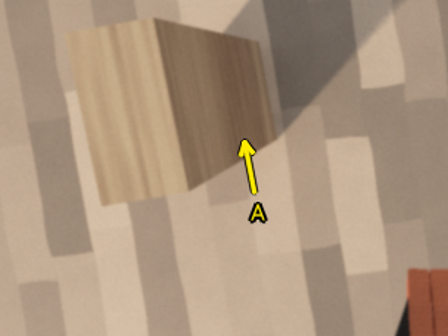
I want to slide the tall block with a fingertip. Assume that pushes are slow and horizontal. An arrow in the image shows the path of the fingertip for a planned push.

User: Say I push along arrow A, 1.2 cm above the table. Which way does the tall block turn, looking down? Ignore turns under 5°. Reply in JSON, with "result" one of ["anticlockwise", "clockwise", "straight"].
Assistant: {"result": "straight"}
